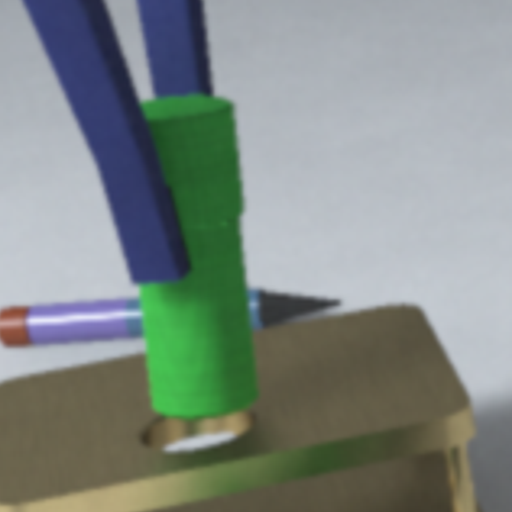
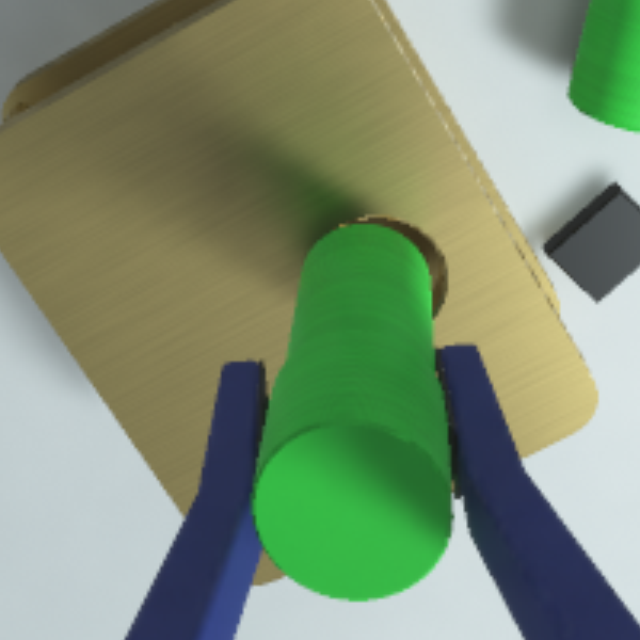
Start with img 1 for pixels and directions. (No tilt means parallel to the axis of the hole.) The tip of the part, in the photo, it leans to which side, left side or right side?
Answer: left
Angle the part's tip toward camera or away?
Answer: away
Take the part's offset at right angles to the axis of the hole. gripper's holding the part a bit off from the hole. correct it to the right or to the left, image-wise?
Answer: to the left
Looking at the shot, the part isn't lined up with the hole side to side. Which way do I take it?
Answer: Left
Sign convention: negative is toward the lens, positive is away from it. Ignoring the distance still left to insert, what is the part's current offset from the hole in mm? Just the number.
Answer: 1.2
